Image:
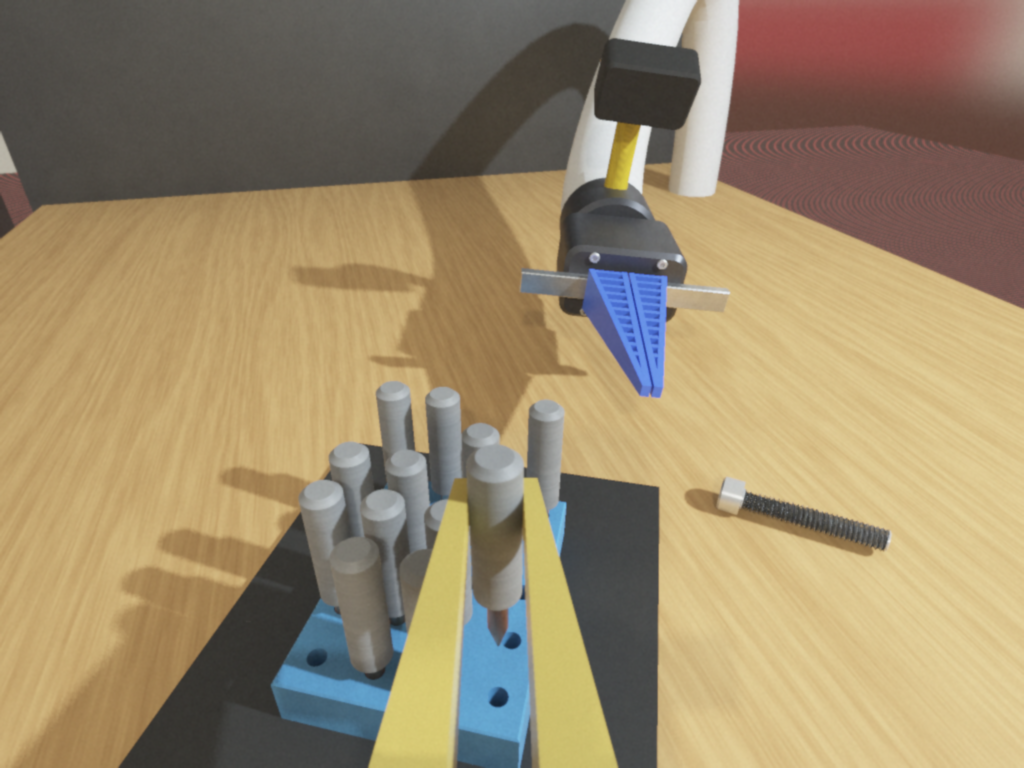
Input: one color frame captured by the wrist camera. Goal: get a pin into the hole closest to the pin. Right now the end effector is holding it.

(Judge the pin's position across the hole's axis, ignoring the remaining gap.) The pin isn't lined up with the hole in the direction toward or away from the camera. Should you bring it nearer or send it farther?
Nearer
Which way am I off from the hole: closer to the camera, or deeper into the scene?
Deeper into the scene.
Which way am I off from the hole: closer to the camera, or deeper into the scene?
Deeper into the scene.
